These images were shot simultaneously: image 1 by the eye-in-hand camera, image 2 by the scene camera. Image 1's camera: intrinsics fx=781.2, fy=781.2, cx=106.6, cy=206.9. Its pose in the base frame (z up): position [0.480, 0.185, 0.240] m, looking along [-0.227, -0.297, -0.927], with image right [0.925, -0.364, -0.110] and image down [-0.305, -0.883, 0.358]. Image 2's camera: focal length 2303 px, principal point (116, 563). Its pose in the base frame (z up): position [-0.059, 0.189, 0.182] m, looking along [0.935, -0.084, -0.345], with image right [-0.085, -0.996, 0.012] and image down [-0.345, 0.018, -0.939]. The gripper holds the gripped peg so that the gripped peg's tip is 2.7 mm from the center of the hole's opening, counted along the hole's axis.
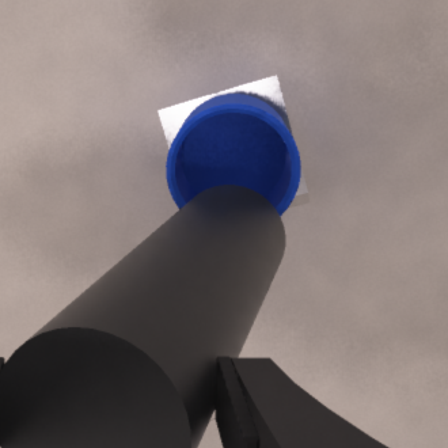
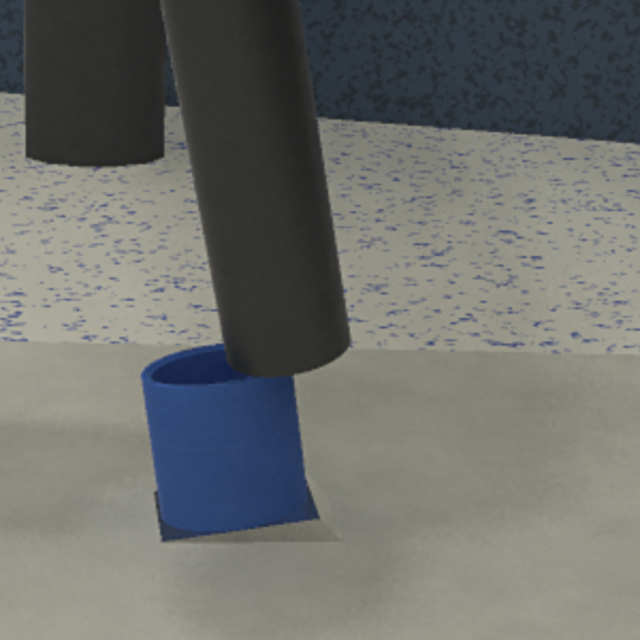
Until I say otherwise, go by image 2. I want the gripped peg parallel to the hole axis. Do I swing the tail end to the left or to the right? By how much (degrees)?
3° right
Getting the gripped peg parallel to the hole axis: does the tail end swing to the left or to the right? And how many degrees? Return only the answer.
3° right
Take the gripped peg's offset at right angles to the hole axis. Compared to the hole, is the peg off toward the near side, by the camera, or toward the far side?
Toward the near side, 4.5 mm.
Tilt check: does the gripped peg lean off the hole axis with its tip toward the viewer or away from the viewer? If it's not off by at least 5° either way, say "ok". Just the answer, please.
Away
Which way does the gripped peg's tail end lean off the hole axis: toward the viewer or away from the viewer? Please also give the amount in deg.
10° toward
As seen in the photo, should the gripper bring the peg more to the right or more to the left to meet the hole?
It should bring it more to the left.
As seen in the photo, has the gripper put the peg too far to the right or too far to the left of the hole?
It has put it too far to the right.
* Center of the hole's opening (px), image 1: (232, 170)
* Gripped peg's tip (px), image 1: (230, 238)
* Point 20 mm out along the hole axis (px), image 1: (232, 184)
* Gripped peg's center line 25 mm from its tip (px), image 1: (211, 263)
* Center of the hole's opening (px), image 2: (215, 363)
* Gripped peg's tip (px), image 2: (288, 347)
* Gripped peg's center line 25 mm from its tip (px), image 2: (271, 250)
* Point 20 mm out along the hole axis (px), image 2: (204, 281)
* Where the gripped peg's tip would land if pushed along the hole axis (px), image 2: (289, 359)
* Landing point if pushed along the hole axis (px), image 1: (230, 235)
